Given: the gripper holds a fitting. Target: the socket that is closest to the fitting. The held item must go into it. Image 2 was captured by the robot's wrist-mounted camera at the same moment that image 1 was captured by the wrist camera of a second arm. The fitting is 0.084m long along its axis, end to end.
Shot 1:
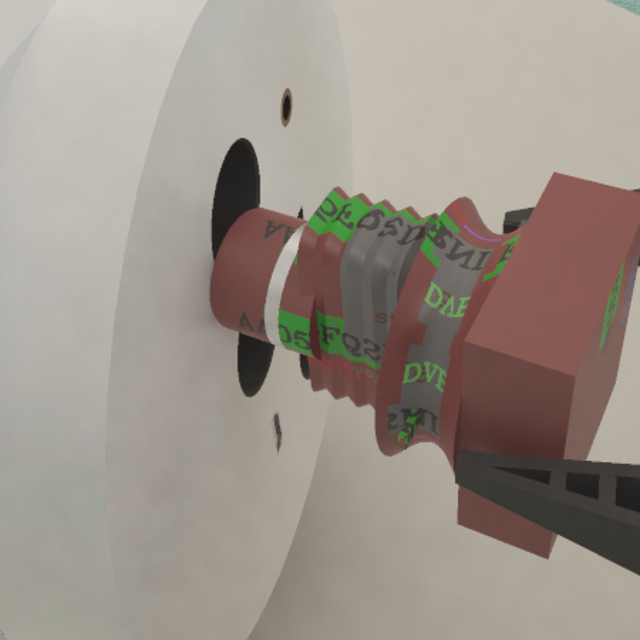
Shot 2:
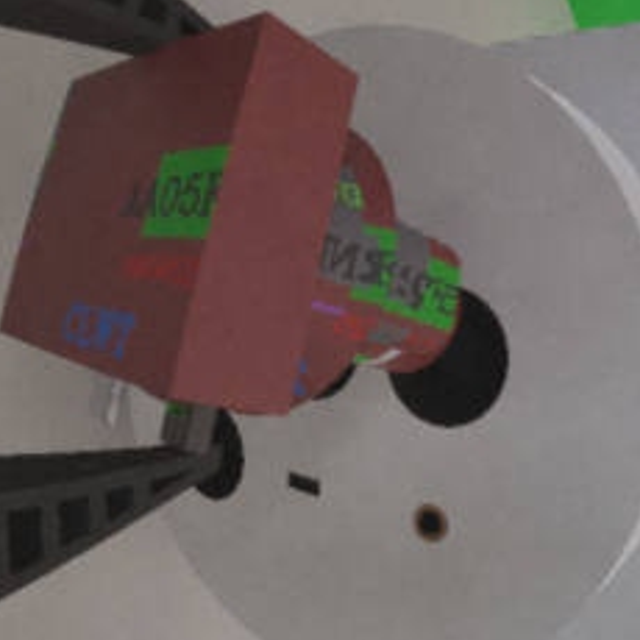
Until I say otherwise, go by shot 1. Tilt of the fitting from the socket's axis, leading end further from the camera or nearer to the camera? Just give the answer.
Further
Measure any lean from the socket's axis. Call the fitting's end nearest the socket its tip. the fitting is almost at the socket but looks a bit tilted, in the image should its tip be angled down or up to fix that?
its tip should be angled down.
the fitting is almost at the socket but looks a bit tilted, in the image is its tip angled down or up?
its tip is angled up.
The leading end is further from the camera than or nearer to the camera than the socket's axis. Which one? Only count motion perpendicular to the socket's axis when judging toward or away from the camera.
Nearer
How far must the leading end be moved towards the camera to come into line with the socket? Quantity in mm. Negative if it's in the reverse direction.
-1
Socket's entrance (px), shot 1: (237, 210)
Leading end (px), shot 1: (241, 266)
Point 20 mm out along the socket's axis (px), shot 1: (319, 219)
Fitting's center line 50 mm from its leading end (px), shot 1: (442, 330)
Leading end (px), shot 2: (409, 312)
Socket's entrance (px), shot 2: (443, 356)
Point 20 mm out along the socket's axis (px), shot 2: (394, 363)
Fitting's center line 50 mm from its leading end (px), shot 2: (258, 257)
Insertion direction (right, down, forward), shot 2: [0.65, 0.12, 0.75]
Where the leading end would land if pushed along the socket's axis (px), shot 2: (417, 312)
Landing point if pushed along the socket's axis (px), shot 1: (229, 265)
